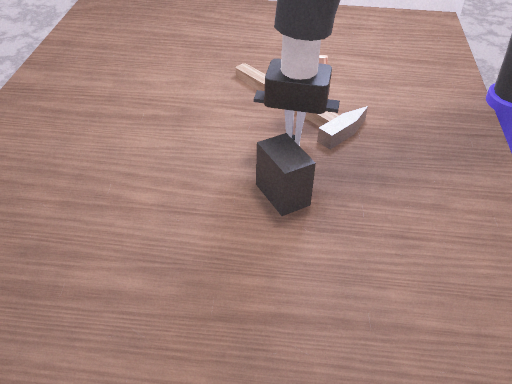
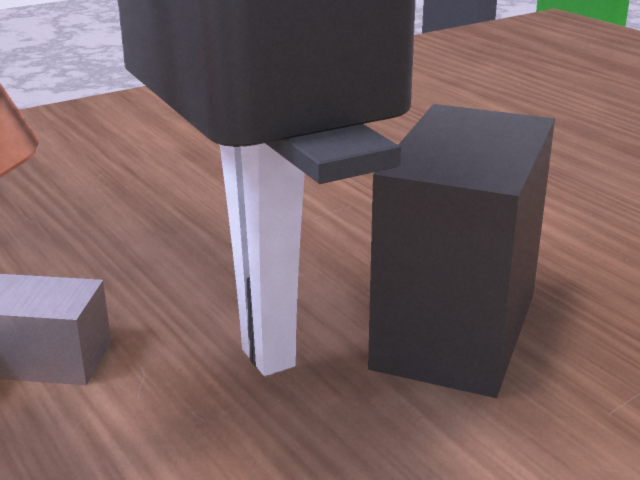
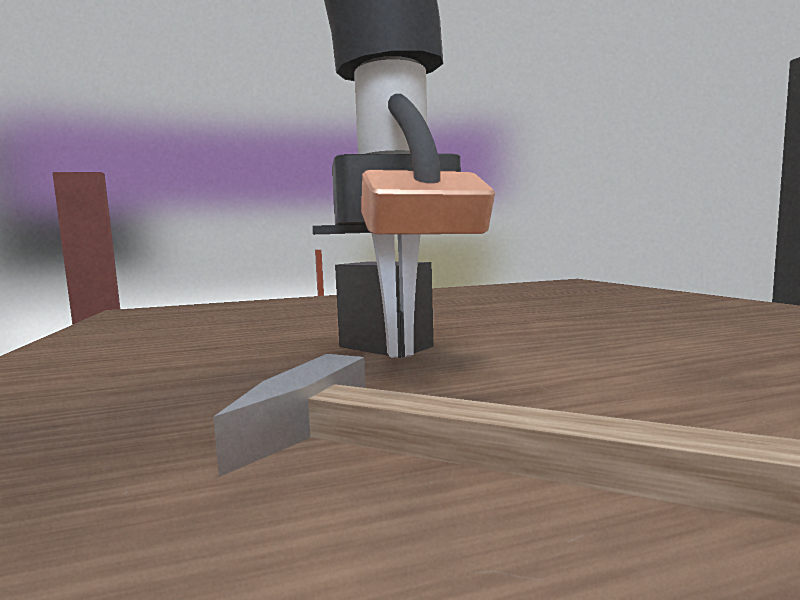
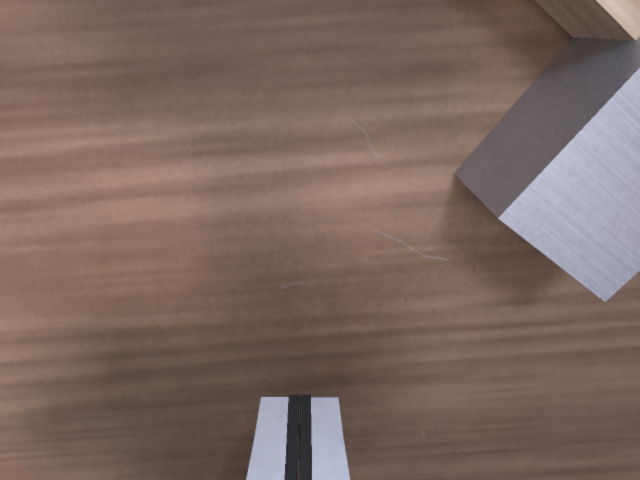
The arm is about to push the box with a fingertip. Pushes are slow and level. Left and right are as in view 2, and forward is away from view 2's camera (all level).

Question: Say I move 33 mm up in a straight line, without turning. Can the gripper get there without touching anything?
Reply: Yes.
